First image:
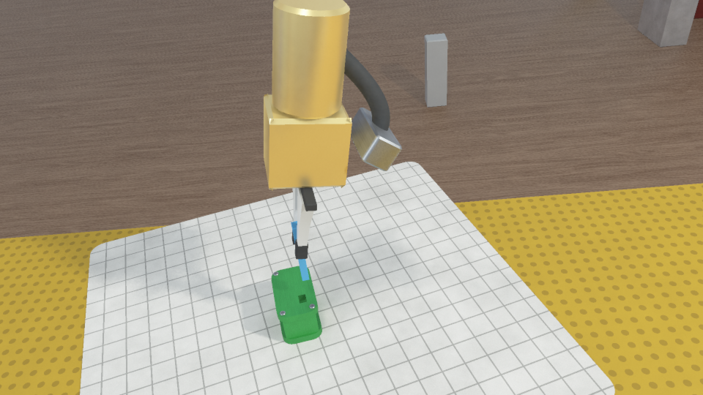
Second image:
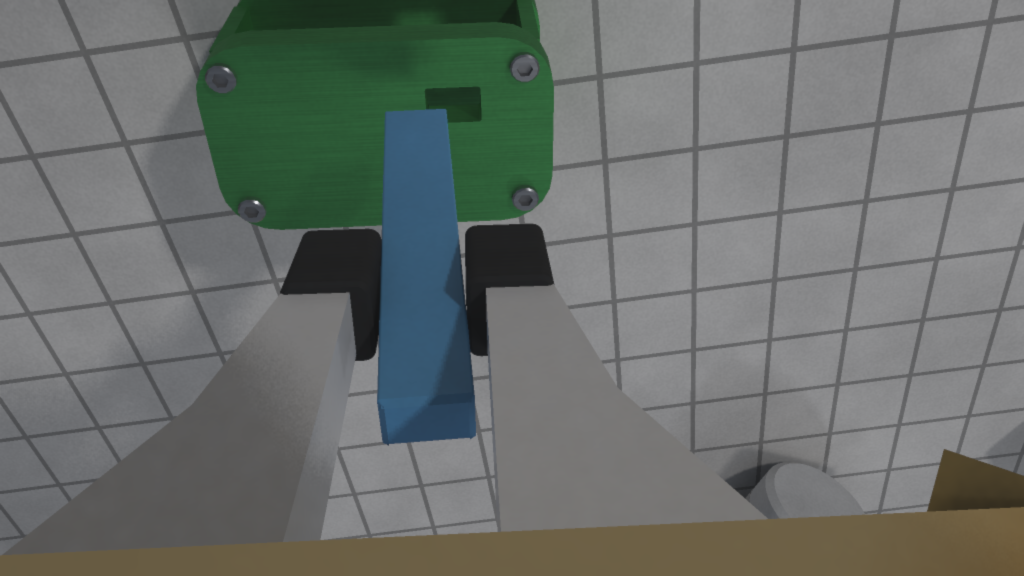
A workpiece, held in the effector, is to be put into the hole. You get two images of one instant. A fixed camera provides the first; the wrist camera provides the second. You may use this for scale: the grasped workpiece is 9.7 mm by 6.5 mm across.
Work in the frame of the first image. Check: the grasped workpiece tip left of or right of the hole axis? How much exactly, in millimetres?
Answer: Right, 6.4 mm

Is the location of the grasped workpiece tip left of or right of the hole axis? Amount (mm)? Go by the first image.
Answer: Right, 6.4 mm

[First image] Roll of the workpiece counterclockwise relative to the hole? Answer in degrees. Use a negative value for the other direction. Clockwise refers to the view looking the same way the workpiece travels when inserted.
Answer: -1

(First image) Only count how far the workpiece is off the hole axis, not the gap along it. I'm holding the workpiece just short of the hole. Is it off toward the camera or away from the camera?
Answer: It's off away from the camera.

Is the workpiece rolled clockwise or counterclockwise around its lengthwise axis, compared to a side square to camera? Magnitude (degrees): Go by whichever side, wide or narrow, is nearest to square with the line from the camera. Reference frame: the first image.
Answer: Hard to tell from this view: somewhere between 10° clockwise and 22° counterclockwise. I'd look again from closer, or from another side.

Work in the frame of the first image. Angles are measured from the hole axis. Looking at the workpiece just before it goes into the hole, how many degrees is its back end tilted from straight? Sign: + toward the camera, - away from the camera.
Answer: +3°

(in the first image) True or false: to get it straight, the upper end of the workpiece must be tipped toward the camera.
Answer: False

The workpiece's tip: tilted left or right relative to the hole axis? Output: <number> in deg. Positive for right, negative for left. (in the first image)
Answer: 0

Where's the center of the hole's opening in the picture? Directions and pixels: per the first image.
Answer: (302, 298)

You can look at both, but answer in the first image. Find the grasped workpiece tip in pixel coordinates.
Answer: (305, 277)

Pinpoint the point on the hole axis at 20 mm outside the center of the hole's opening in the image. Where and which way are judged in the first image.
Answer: (299, 283)

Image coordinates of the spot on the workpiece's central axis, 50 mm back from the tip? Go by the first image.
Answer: (297, 237)

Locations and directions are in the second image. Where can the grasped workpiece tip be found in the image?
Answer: (416, 126)

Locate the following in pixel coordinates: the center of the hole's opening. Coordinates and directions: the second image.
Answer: (453, 105)

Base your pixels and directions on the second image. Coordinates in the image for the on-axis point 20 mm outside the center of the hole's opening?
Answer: (454, 157)

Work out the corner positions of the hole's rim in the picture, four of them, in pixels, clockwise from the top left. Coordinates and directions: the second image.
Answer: (424, 88), (480, 86), (481, 121), (427, 123)

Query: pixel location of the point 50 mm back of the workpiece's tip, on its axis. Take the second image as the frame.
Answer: (424, 326)

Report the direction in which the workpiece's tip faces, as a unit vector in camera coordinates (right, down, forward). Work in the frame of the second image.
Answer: [-0.10, -0.61, 0.79]

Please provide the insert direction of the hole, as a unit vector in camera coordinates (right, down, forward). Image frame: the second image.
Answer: [-0.06, -0.61, 0.79]

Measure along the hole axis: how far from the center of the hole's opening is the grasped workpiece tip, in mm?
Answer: 21.1 mm

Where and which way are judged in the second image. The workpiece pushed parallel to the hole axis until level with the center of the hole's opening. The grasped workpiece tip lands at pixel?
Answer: (420, 73)

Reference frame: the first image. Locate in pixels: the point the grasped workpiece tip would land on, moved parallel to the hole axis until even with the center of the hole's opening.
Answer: (308, 293)
